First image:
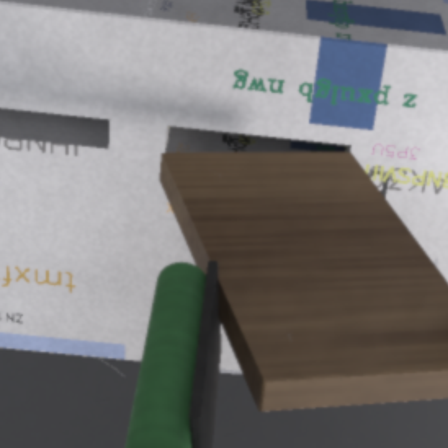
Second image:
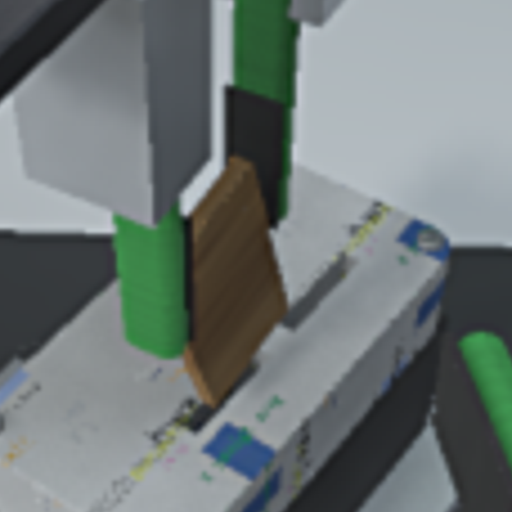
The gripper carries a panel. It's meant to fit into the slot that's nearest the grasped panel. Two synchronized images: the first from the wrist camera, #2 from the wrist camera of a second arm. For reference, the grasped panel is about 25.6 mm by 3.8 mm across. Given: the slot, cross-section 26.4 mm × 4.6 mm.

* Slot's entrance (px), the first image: (257, 150)

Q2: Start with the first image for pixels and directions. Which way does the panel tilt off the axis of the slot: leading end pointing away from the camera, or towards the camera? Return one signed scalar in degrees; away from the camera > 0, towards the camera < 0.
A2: -1

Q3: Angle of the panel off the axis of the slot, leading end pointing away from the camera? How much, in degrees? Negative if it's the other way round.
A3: -1
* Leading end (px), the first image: (256, 165)
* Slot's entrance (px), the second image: (227, 389)

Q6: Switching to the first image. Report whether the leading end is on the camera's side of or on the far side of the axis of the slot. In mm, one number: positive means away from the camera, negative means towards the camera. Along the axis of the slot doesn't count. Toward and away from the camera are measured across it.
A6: -4.4

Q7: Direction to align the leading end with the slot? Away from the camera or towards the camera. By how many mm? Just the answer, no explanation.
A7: Away, 4.4 mm
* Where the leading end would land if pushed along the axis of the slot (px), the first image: (259, 121)
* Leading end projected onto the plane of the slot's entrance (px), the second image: (244, 398)
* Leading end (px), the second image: (245, 353)
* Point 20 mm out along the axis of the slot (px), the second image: (226, 325)
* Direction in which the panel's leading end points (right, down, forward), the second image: [0.24, 0.40, 0.88]
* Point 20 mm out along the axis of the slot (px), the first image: (253, 215)

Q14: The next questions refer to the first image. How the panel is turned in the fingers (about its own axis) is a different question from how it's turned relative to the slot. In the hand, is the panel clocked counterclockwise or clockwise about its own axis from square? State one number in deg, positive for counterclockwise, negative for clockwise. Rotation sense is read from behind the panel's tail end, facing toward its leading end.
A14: -8
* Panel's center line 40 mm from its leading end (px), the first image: (355, 334)

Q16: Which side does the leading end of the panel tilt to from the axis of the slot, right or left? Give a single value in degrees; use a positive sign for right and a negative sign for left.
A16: -17

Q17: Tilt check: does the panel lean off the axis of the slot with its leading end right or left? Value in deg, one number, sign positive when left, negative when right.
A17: 17
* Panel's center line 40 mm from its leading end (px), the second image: (208, 248)
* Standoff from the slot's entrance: 14.3 mm
